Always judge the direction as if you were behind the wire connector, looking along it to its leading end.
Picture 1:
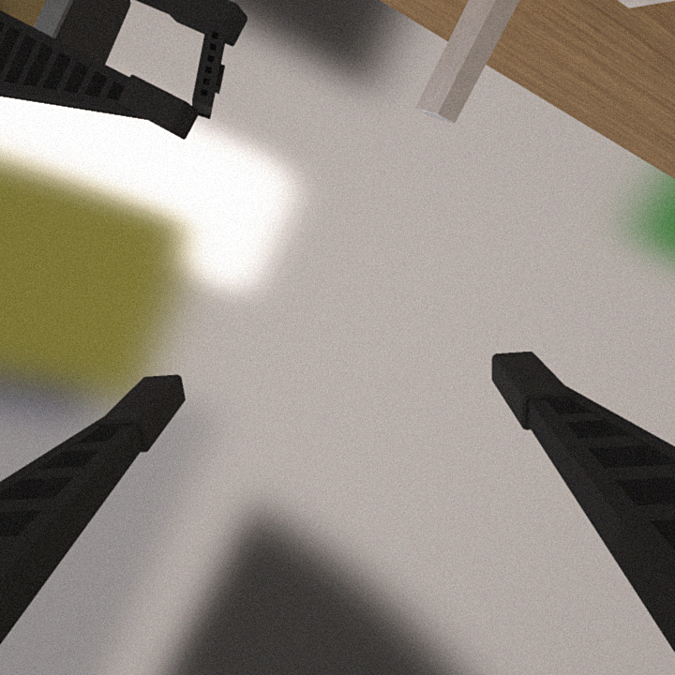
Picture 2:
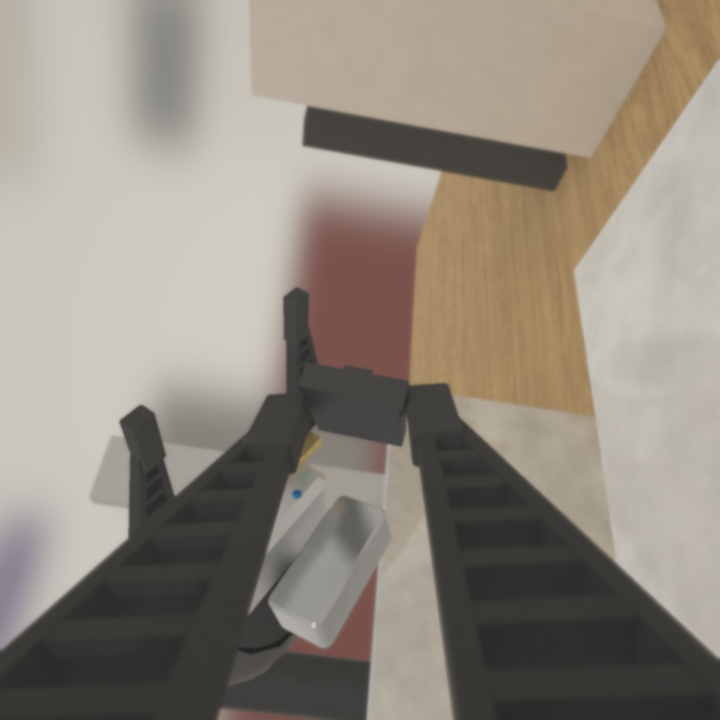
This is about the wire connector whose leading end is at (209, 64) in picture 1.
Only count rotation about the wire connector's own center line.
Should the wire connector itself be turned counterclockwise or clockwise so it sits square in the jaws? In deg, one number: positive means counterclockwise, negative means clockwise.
15.9
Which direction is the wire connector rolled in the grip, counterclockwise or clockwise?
Clockwise
